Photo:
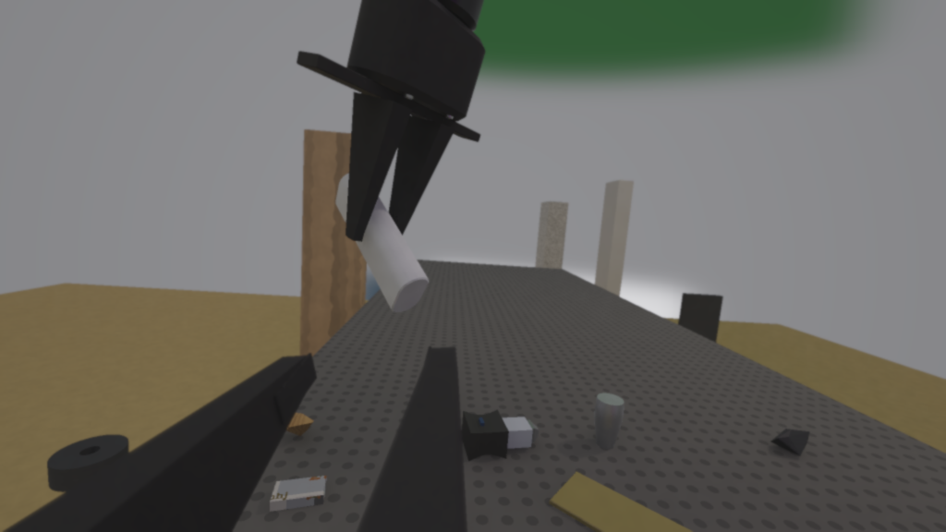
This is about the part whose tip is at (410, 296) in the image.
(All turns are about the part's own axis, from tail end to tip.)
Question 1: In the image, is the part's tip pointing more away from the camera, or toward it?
Toward

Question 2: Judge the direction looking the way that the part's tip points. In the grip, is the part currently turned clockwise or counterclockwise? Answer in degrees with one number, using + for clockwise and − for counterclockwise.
19

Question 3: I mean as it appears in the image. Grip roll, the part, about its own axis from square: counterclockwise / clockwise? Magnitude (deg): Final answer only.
Counterclockwise, 19°

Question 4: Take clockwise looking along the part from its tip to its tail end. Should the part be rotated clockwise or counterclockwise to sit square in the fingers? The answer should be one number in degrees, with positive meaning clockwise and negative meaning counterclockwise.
19
